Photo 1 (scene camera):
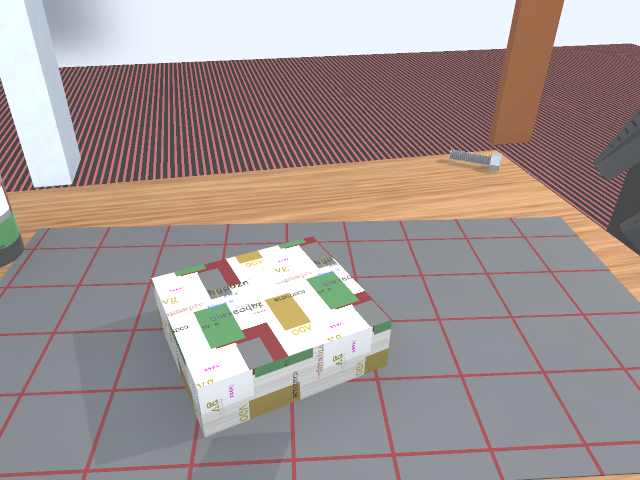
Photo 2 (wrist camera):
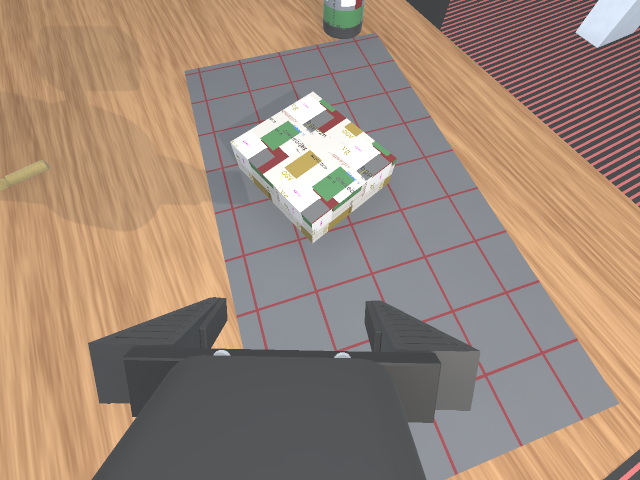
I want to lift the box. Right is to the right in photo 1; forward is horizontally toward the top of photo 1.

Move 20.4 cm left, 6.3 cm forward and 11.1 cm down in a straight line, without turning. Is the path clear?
No.
